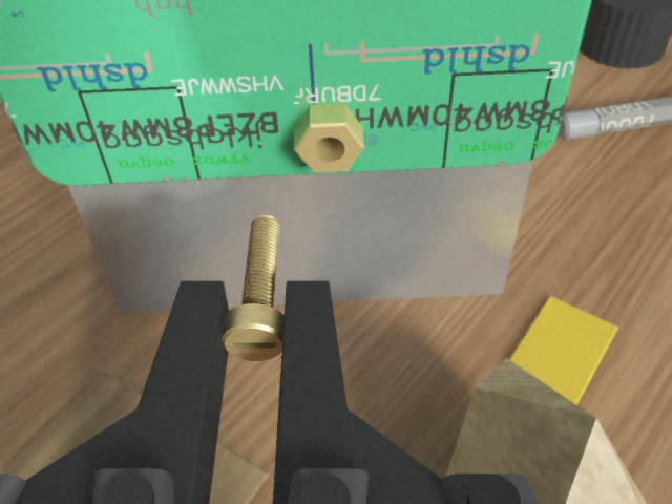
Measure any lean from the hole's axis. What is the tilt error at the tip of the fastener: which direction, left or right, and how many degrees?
Right, 2°

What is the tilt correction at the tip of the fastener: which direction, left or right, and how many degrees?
Left, 2°

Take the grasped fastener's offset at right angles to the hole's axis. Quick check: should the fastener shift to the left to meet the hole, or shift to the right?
It should shift to the right.

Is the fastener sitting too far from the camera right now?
No

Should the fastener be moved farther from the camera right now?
Yes
